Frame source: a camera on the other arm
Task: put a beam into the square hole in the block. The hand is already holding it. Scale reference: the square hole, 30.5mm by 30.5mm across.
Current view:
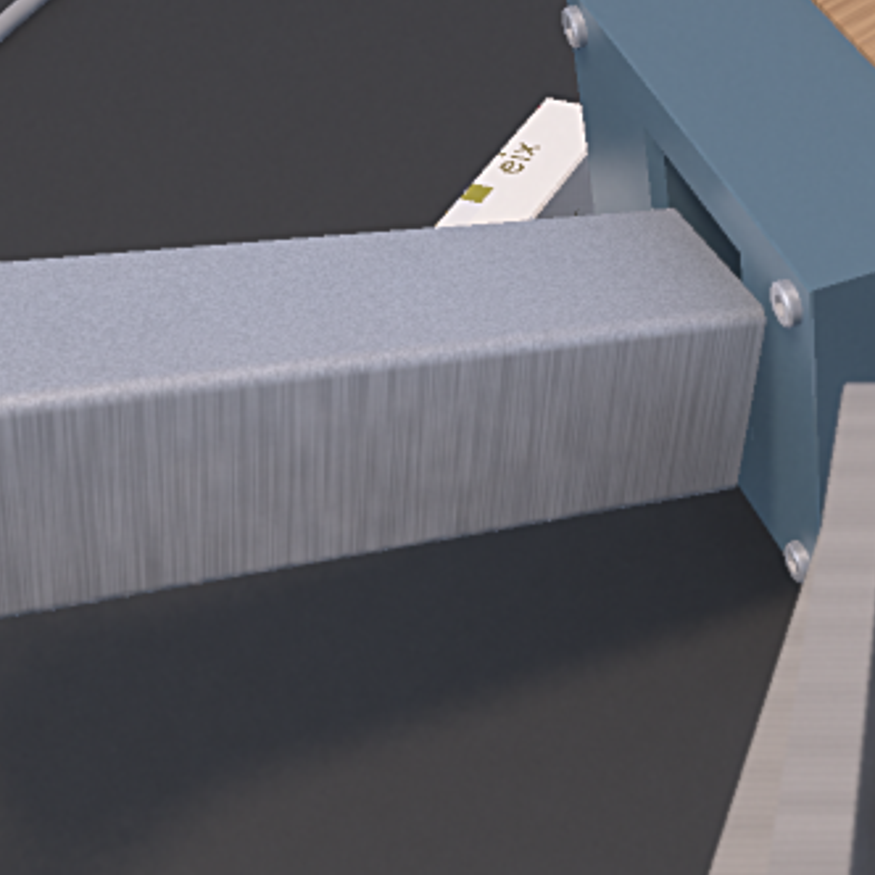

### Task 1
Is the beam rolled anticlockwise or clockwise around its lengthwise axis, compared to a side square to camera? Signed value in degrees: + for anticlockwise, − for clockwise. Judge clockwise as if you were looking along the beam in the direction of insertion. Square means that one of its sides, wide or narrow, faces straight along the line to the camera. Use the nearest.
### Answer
-35
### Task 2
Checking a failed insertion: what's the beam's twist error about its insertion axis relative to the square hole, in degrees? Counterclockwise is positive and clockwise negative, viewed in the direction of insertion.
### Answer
3°
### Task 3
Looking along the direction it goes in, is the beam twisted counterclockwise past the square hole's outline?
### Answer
Yes.
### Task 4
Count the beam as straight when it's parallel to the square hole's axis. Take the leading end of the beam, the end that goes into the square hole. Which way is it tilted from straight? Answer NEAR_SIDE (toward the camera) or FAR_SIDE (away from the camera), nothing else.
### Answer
FAR_SIDE
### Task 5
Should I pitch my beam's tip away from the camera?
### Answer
No.
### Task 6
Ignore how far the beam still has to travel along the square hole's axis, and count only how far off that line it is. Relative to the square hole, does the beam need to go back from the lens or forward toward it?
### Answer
Back from the lens, 12 mm.
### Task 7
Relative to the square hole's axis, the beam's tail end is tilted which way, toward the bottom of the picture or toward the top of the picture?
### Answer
Up
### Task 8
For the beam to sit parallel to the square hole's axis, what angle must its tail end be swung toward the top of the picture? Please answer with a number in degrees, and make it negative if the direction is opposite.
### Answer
-9
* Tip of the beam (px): [701, 348]
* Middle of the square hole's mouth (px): [698, 284]
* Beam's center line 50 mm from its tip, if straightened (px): [344, 458]
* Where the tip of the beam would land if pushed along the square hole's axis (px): [738, 337]
